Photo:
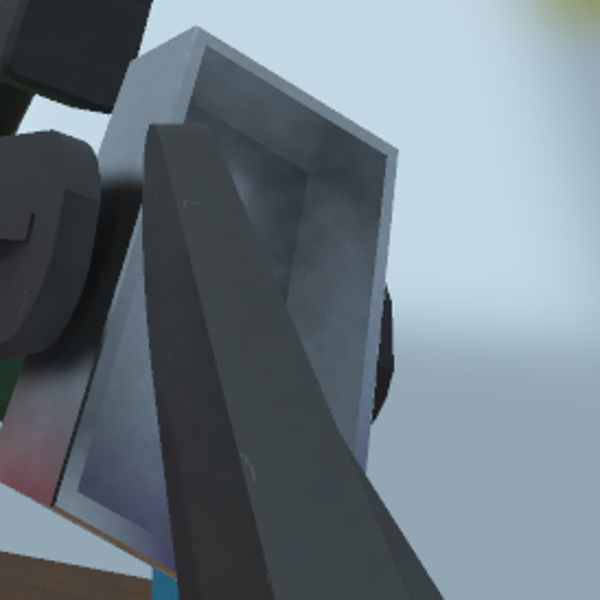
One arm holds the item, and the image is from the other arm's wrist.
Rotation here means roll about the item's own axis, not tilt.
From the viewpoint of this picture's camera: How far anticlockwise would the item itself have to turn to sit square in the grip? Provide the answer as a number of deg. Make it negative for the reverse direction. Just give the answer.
+10
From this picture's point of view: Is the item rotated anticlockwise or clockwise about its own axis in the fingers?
Clockwise
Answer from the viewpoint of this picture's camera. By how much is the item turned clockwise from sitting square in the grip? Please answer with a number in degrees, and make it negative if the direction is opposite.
+10
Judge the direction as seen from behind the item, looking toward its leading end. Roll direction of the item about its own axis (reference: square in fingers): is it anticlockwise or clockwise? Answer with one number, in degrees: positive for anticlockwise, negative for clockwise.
+10
